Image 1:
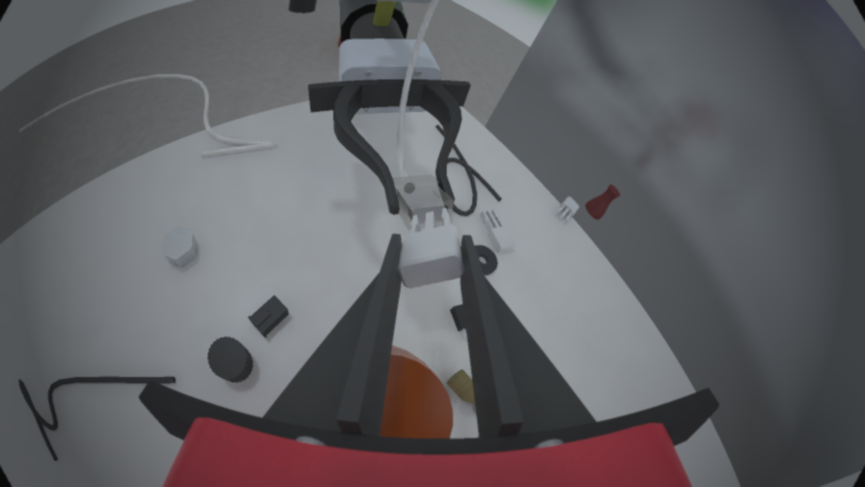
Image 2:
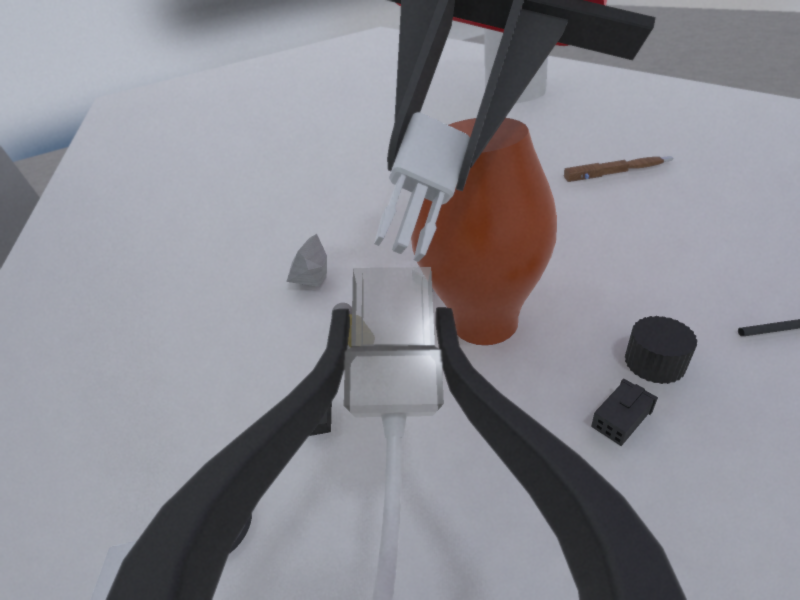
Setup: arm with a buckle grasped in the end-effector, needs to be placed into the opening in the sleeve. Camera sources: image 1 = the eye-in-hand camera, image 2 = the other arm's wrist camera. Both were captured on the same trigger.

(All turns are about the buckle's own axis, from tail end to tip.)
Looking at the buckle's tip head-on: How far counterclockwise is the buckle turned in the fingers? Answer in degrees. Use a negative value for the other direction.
-15

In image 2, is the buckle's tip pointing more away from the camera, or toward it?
toward

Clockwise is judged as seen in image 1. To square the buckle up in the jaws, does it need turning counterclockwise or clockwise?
clockwise
